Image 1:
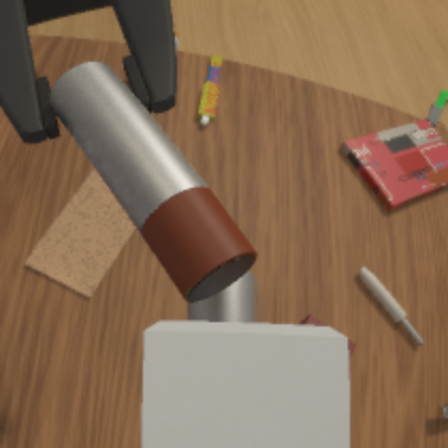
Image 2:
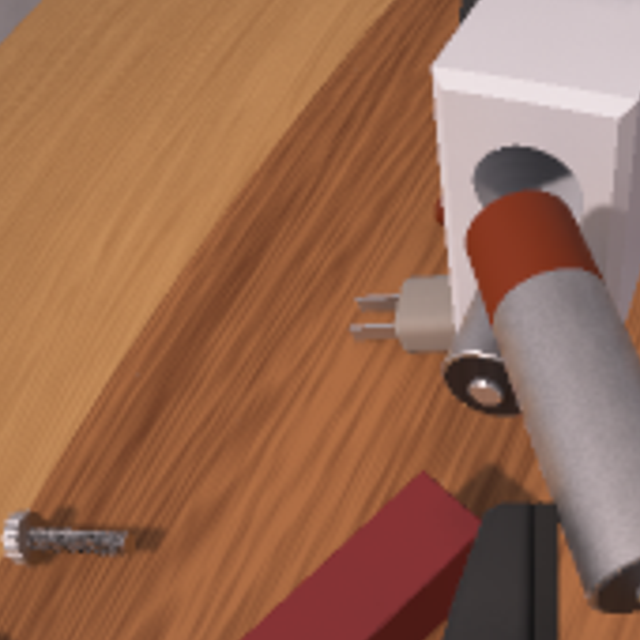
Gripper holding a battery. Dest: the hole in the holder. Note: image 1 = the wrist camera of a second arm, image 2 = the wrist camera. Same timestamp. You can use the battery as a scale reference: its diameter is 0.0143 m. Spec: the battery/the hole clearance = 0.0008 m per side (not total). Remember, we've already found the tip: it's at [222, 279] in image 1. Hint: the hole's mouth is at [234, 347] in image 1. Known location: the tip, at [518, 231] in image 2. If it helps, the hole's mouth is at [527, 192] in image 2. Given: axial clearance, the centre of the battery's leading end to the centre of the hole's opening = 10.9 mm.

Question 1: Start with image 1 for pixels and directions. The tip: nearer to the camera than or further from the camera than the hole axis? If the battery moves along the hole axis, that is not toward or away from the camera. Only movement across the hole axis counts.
Nearer
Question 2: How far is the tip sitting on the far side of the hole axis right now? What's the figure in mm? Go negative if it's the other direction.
-3.1
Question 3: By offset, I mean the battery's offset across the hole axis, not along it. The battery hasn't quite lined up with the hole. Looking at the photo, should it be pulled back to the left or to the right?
It should be pulled back to the right.
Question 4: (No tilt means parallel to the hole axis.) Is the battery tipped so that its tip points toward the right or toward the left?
Its tip points toward the right.
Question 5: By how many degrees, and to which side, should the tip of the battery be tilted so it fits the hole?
32° to the left
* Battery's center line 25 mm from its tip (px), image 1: [145, 170]
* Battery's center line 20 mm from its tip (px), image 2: [566, 349]
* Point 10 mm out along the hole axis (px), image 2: [505, 240]
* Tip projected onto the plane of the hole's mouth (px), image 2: [542, 178]
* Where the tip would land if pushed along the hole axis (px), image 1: [223, 343]
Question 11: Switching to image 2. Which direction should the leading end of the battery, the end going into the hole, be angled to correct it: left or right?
right
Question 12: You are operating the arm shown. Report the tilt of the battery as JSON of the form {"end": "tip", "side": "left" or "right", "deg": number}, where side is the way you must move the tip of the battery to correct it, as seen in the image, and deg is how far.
{"end": "tip", "side": "right", "deg": 31}
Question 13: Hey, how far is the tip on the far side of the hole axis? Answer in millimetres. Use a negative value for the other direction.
-3.4
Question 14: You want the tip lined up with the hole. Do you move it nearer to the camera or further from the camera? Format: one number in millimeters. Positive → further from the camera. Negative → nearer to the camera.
3.4
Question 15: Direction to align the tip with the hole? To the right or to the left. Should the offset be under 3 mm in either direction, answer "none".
none
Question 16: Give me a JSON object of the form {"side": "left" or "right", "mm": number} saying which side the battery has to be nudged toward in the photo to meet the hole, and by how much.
{"side": "left", "mm": 1.1}
